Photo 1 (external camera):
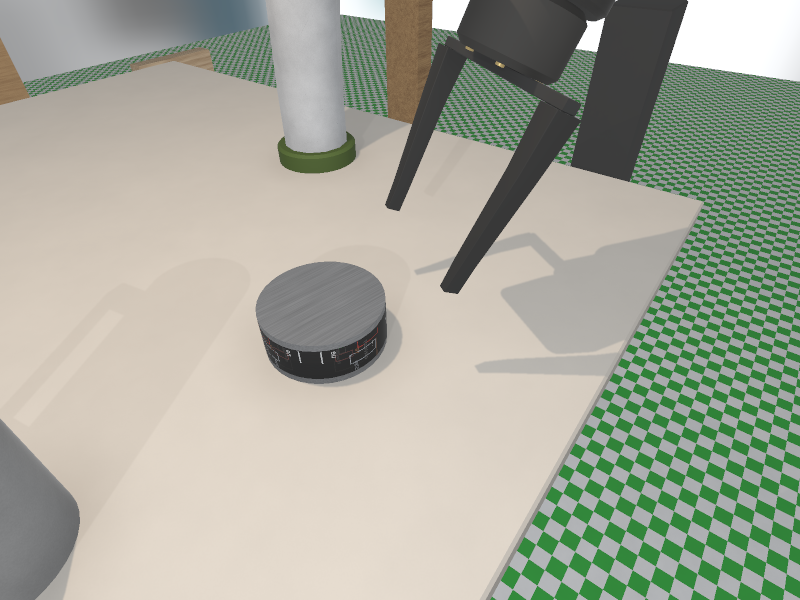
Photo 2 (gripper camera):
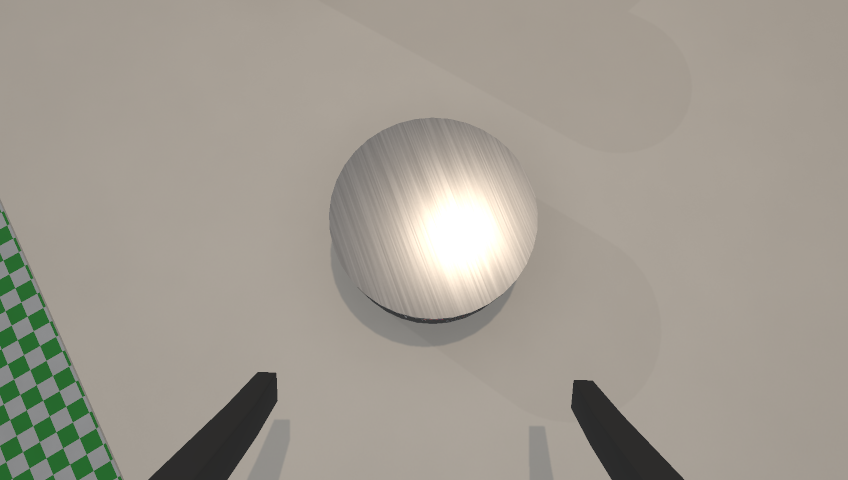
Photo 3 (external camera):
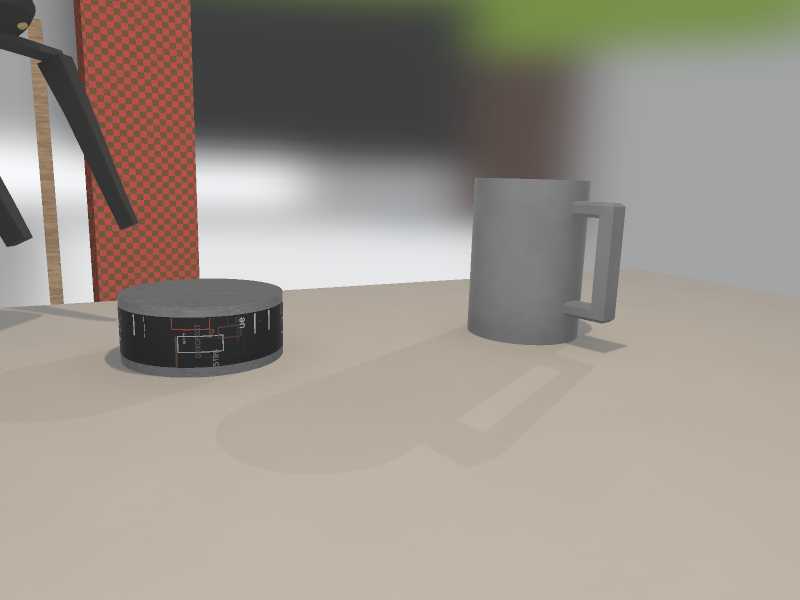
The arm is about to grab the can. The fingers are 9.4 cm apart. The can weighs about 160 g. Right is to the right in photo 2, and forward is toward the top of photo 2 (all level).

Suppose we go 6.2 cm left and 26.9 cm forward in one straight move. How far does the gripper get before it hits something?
About 22.1 cm
